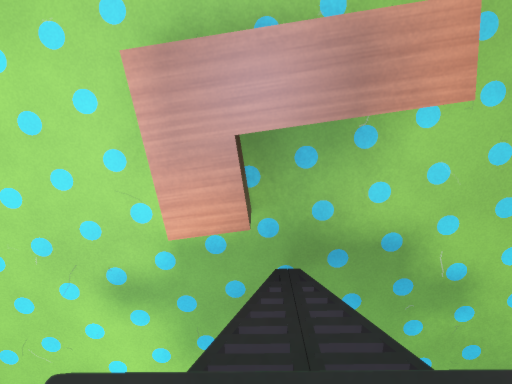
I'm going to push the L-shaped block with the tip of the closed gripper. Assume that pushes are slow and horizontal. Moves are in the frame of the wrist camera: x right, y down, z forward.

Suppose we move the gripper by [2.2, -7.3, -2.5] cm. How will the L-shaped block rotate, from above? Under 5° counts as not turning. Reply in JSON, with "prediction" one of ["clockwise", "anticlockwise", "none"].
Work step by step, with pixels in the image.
The push goes from [287, 273] to [371, 42].
In the image, it goes mostly up.
The center of mass is at [272, 103].
The push's line passes right of the center of mass.
Pushing up, right of the center of mass, turns it counterclockwise.
Answer: {"prediction": "anticlockwise"}
